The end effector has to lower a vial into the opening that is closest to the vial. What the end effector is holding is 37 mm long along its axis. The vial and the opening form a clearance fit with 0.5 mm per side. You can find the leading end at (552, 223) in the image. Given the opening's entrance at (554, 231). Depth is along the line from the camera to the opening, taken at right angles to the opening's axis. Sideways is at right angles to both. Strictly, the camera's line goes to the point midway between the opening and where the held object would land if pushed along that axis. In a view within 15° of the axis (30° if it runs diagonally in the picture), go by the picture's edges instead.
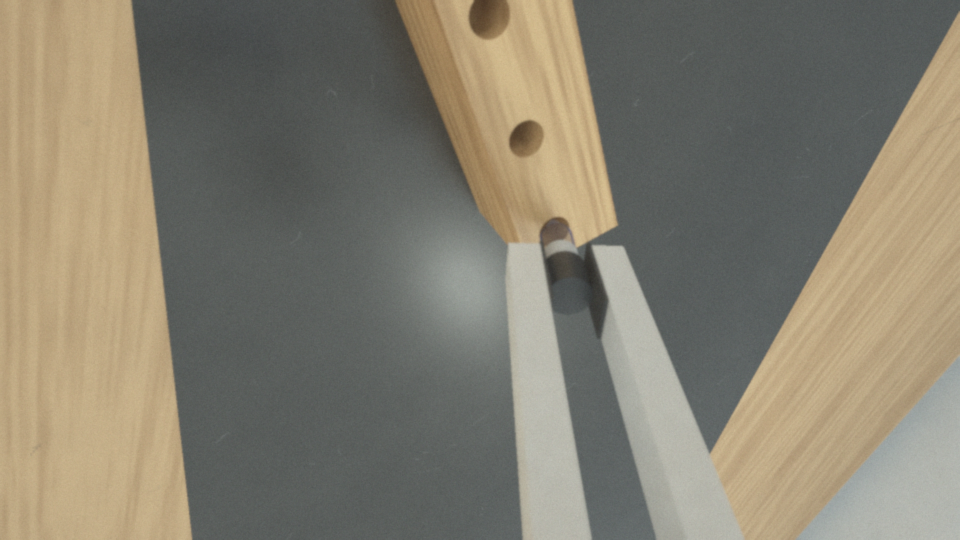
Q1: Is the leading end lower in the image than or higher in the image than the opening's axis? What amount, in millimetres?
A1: higher, 1.6 mm
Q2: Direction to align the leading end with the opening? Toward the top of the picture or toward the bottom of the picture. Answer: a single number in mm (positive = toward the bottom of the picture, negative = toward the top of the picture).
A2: 1.6
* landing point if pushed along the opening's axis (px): (552, 222)
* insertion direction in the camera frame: [-0.37, -0.52, 0.77]
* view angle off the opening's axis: 42°
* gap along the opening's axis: 0.5 mm
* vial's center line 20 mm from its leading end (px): (560, 258)
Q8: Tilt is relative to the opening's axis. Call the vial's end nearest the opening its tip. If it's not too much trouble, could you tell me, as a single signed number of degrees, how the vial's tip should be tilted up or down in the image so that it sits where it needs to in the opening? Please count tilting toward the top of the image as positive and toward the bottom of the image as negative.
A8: -16°
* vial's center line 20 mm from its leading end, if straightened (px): (586, 256)
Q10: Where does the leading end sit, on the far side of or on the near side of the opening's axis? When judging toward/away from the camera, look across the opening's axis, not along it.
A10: near side
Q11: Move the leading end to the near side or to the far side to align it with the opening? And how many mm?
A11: far side, 3.5 mm
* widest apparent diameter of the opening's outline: 34 px
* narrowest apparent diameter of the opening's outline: 25 px
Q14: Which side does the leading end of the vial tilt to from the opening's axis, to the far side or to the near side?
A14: far side
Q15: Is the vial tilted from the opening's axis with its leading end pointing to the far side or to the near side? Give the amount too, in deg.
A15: far side, 15°
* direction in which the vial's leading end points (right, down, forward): [0.00, -0.55, 0.83]
